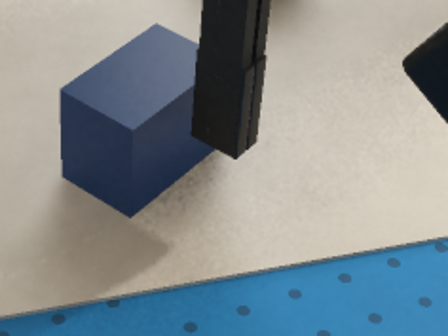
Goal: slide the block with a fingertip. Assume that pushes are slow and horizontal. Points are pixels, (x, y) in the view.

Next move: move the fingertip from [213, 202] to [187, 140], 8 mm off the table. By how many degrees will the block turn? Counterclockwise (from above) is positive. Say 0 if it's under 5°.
25
